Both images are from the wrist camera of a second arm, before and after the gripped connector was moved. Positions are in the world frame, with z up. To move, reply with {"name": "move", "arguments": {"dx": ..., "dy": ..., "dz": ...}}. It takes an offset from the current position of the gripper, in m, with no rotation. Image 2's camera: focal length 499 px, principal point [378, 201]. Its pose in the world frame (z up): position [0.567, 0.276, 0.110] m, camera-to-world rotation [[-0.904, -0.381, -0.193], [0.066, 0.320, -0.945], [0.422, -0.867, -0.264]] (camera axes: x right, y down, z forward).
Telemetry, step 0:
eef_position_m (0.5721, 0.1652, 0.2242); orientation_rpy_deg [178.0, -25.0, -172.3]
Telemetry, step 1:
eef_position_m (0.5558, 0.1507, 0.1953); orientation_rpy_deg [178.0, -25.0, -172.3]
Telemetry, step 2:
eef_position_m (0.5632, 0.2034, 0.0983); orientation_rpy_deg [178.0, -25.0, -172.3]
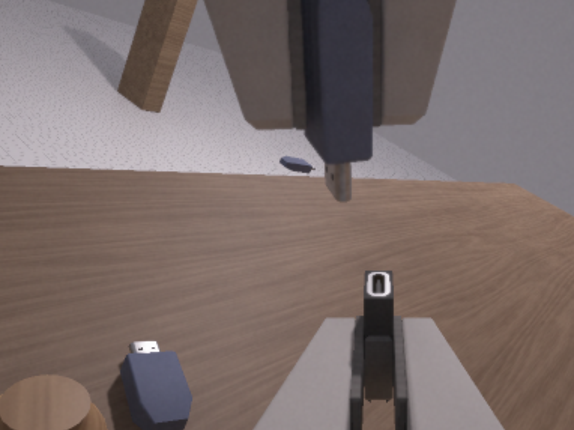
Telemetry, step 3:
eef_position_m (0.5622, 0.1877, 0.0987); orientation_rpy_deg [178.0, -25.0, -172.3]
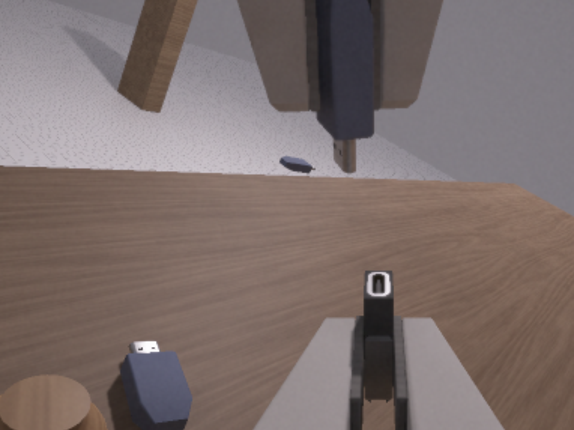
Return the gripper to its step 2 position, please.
{"name": "move", "arguments": {"dx": 0.0010, "dy": 0.0157, "dz": -0.0004}}
